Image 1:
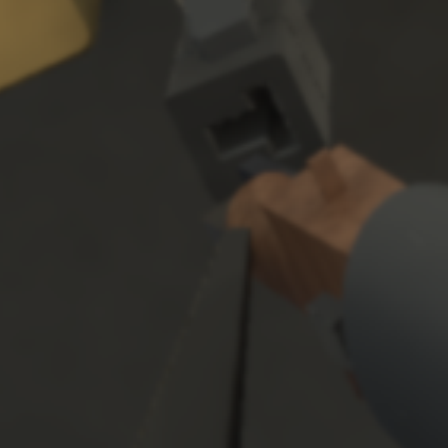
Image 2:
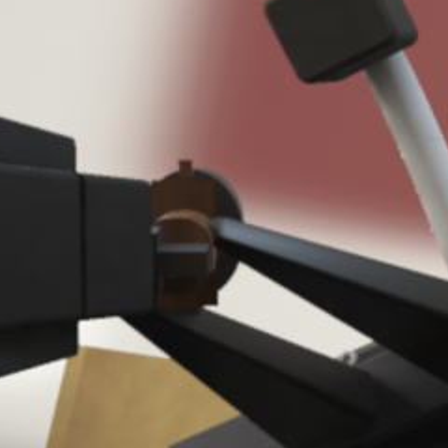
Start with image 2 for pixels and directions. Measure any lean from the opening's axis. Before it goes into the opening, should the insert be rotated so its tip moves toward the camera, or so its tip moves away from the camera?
It should be rotated so its tip moves away from the camera.

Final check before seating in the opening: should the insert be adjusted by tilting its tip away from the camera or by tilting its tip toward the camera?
It should be adjusted by tilting its tip 31° away from the camera.

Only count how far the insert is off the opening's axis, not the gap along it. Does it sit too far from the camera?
No.

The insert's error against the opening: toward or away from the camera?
Toward

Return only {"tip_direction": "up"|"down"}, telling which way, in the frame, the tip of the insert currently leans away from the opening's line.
{"tip_direction": "down"}

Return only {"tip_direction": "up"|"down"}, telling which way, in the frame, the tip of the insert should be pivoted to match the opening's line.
{"tip_direction": "up"}

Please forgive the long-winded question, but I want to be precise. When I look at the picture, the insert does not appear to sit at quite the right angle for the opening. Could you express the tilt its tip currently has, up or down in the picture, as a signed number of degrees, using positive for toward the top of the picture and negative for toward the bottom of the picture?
-6°

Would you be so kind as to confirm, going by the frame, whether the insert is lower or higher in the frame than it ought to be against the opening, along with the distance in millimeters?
Lower, 2.2 mm
